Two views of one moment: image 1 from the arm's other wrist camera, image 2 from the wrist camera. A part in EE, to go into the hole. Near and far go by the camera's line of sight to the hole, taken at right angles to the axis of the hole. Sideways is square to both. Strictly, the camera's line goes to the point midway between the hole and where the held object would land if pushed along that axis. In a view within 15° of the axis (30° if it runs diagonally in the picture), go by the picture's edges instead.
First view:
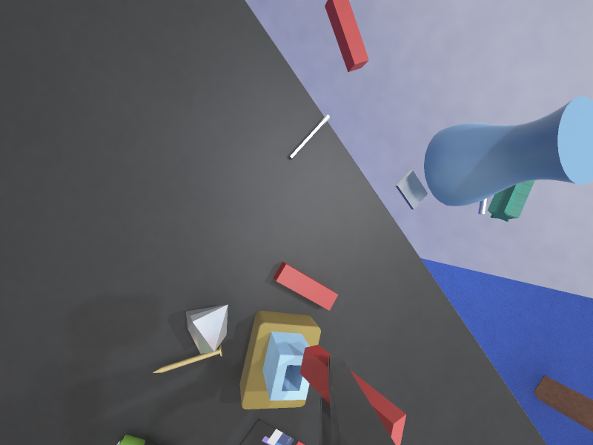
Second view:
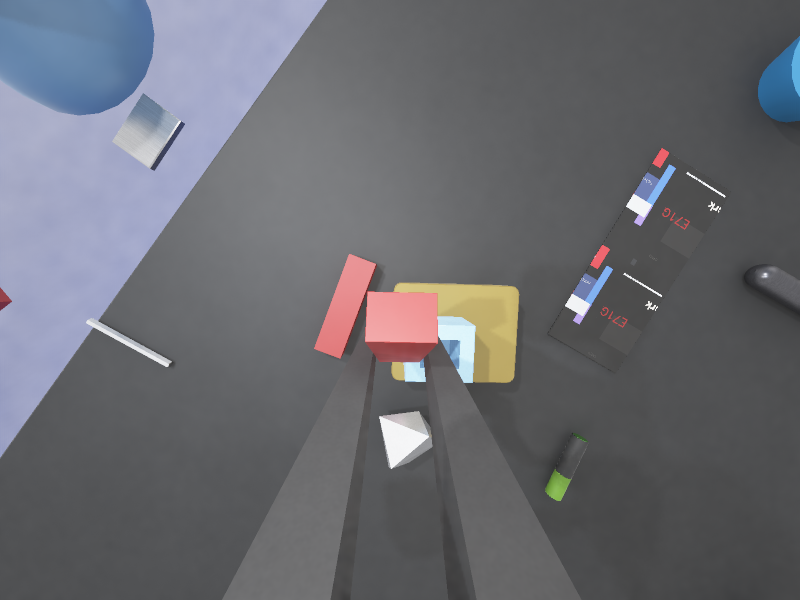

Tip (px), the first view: (308, 358)
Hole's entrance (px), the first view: (293, 378)
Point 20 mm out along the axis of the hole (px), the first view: (302, 400)
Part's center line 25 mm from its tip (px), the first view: (336, 383)
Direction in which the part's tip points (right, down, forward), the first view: [-0.61, -0.11, 0.79]
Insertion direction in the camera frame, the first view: [-0.30, -0.04, 0.95]
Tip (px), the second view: (399, 347)
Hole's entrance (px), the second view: (440, 354)
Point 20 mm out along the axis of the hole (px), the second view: (447, 366)
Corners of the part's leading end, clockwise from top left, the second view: (380, 333), (419, 334), (419, 362), (379, 361)
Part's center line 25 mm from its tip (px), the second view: (400, 339)
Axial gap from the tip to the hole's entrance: 8.0 mm
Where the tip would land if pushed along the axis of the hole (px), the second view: (399, 343)
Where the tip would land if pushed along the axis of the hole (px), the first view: (305, 351)
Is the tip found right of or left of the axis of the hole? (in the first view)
Right
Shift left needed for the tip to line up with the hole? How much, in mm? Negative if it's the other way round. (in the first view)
15.2
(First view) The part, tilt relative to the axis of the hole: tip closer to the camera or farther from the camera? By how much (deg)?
12° closer
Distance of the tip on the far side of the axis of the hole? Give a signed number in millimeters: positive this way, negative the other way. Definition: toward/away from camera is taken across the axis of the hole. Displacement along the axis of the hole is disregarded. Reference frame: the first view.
-12.7
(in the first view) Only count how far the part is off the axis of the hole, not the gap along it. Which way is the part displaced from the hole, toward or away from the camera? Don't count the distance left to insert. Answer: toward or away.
toward
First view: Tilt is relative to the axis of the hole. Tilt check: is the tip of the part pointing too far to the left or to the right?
left
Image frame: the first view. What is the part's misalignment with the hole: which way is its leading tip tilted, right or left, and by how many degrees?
Left, 16 degrees
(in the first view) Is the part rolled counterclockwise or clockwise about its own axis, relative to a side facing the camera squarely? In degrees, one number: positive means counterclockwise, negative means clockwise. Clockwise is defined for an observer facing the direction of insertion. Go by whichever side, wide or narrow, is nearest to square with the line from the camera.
36
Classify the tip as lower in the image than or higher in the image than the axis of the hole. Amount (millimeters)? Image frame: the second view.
5.0 mm higher
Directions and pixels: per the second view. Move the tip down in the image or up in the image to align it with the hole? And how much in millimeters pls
5.0 mm down
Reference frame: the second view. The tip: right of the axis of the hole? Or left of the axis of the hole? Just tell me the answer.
Left
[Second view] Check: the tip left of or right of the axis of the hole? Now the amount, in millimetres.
19.2 mm left
